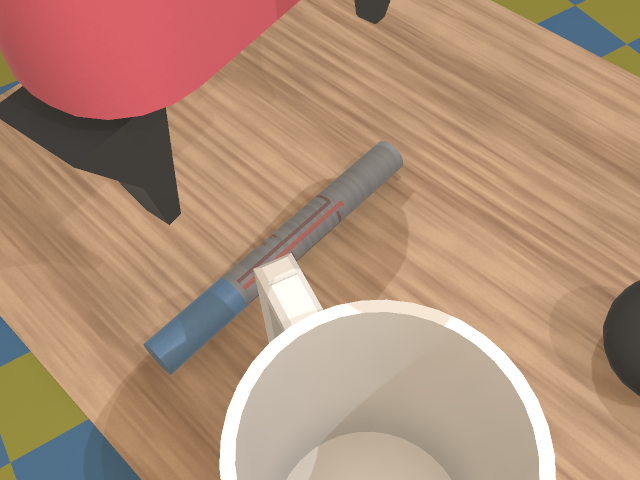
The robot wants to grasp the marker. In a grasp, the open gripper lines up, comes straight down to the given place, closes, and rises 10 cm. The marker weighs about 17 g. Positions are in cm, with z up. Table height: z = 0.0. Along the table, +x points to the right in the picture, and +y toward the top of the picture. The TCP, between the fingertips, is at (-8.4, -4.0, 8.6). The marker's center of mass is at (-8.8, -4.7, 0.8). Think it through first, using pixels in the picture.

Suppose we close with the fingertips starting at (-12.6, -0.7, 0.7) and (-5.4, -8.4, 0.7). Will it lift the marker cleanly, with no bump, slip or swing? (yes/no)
Open fingertips: (204, 178) and (366, 327)
Their height above the table: 0.7 cm
Way in: clear.
The fingers overlap it by 0.9 cm from their tips.
Width at the pads: 1.6 cm
Once gripped, the pads press on it head-on.
Weight: about 17 g
Center of mass: (283, 248), 0.0 cm horizontally from the middle of where it's gripped
The pads can hold that.
Answer: yes
